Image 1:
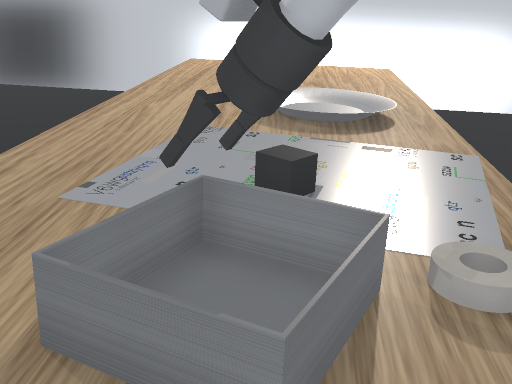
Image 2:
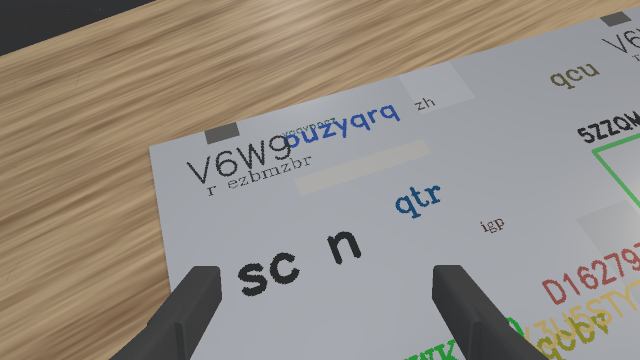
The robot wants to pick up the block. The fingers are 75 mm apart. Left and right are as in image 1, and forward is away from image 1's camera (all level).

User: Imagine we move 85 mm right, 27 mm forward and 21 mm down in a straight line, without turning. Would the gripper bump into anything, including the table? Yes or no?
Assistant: Yes
